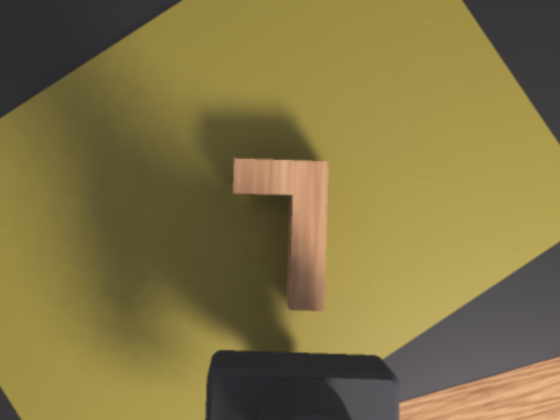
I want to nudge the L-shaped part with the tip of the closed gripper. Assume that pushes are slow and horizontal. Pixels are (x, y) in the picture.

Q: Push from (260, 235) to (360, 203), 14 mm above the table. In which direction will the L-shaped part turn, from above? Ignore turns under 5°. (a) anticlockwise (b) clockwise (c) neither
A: a
